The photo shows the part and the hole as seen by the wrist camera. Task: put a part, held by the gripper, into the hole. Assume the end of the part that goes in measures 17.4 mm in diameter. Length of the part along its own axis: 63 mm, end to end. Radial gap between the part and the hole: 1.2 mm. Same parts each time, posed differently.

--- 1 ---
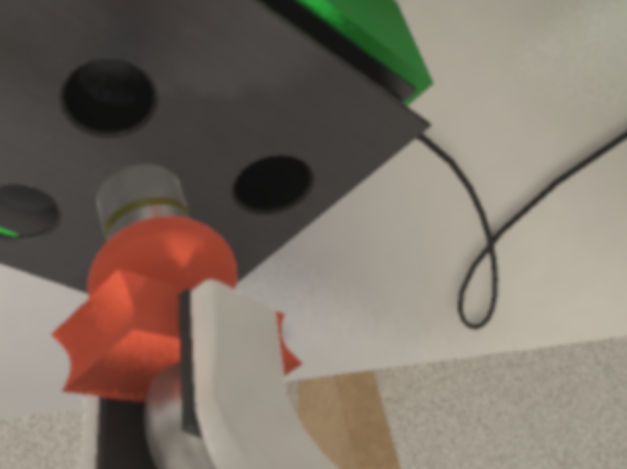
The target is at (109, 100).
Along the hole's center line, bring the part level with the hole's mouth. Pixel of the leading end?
(130, 109)

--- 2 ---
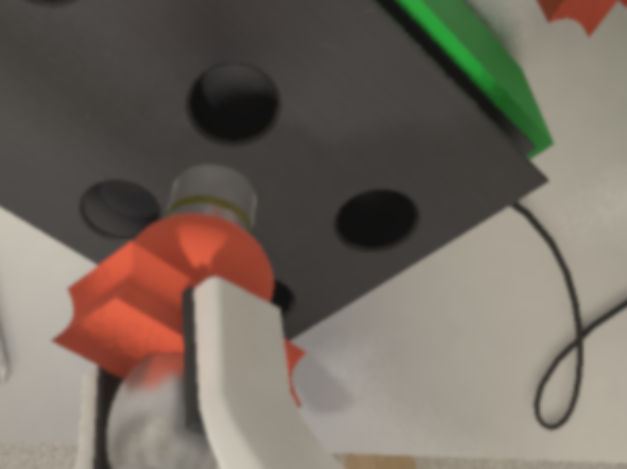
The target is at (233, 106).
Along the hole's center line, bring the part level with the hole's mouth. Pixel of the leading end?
(219, 121)

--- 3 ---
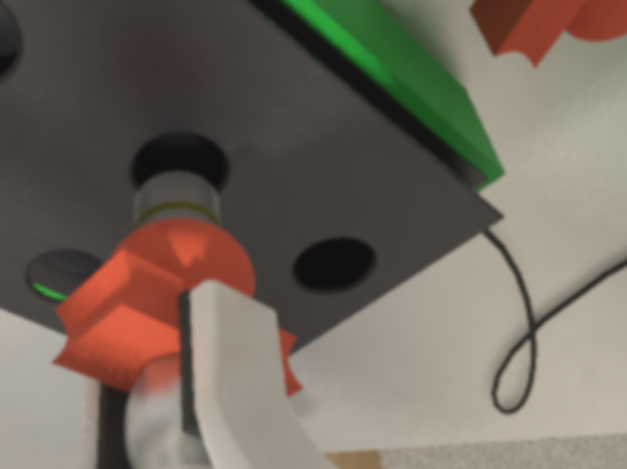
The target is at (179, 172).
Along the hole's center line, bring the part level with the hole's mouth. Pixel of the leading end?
(175, 180)

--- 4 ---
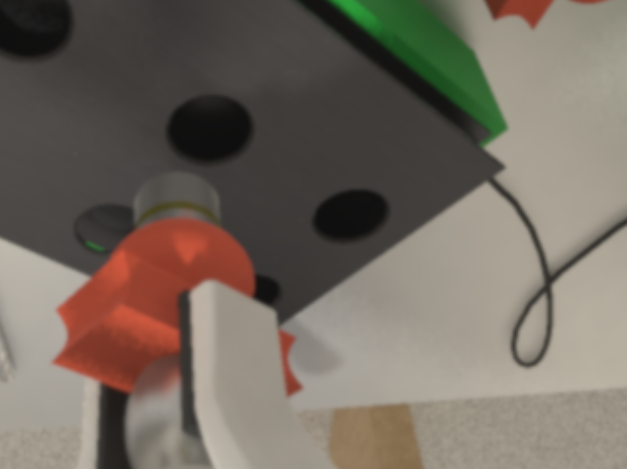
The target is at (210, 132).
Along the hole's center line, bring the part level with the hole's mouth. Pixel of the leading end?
(173, 110)

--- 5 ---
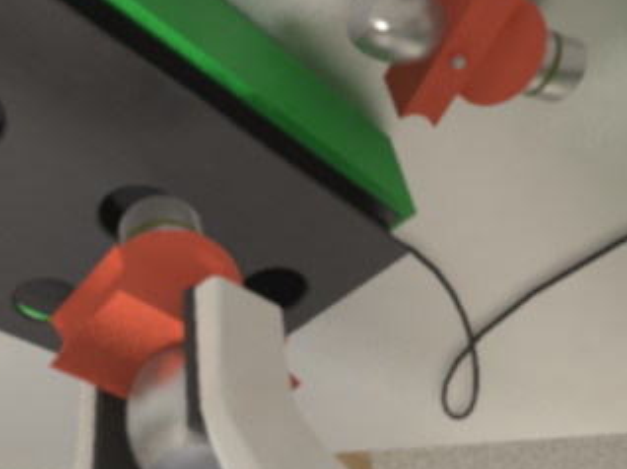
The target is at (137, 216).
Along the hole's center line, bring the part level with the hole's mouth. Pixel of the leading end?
(156, 153)

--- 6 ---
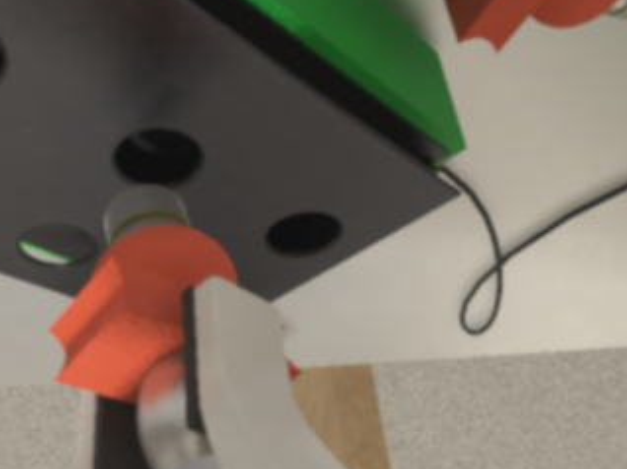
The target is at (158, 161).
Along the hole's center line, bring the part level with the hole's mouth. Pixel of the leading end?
(142, 151)

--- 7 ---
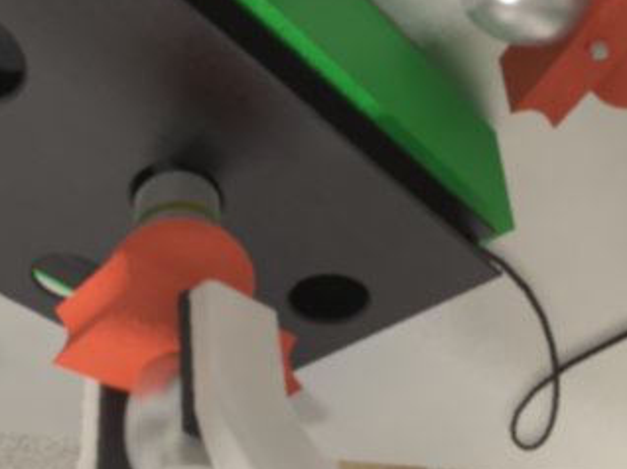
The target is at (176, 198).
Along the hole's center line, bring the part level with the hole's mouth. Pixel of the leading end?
(179, 182)

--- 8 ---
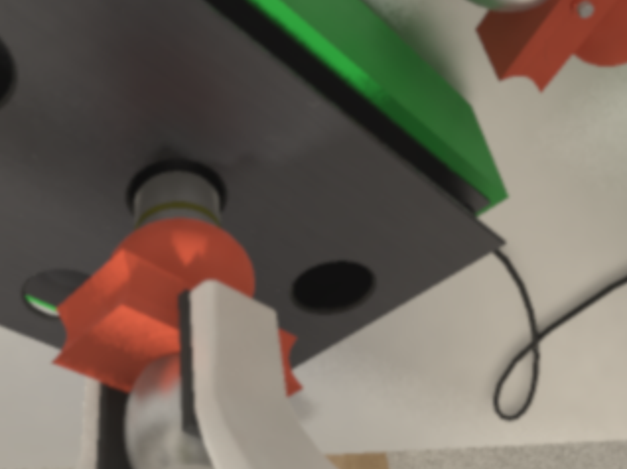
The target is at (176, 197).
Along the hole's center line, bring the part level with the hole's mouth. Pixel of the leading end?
(176, 197)
